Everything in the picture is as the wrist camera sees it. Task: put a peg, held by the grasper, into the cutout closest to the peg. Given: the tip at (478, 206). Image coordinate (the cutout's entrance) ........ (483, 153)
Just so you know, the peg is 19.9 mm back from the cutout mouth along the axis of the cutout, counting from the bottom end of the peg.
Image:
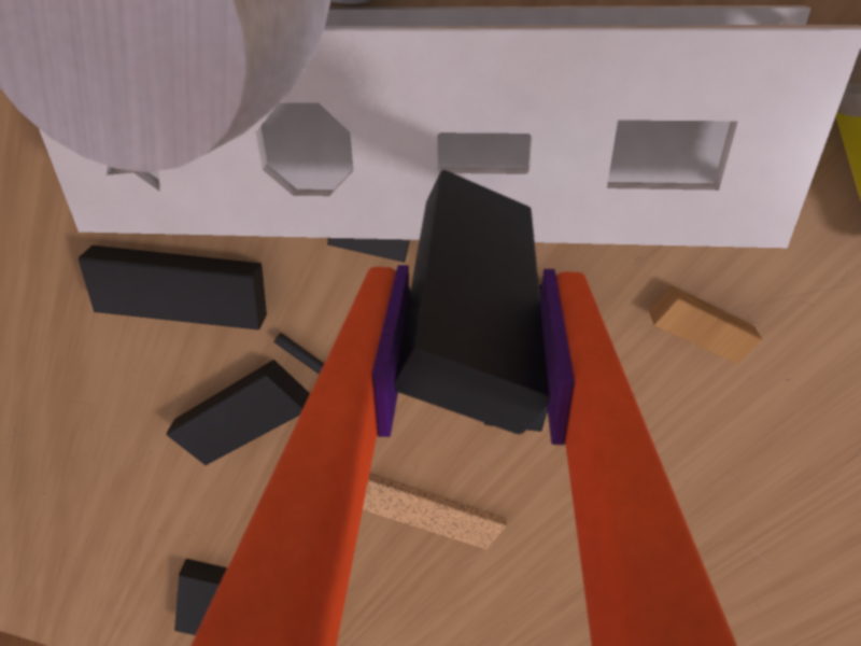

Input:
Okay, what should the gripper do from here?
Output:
Tilt the peg's rear end 4° toward the viewer, pivoting on its tip. Roll it 24° anticlockwise, as seen from its rear end. Move the peg 1.0 mm to the right and 6.9 mm toward the viewer. Then push it straight in.

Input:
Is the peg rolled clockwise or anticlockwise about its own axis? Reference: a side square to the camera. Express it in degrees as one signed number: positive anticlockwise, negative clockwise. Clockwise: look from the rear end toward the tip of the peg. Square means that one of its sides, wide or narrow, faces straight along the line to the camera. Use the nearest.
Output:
-24

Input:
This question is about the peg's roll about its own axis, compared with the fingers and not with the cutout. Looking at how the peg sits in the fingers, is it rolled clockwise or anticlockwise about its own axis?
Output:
Clockwise

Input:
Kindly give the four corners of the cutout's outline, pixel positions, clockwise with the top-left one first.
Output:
(436, 132), (532, 133), (529, 174), (437, 173)

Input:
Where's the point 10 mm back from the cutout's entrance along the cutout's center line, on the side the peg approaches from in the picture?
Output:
(483, 166)

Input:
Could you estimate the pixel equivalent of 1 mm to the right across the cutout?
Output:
3.6

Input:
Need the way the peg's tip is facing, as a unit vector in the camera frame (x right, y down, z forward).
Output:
[0.08, -0.63, 0.77]

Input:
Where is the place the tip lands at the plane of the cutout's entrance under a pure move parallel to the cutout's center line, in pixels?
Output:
(479, 177)

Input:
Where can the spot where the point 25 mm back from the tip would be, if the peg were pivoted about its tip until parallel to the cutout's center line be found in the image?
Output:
(477, 253)

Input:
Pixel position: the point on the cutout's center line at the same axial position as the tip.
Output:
(483, 181)
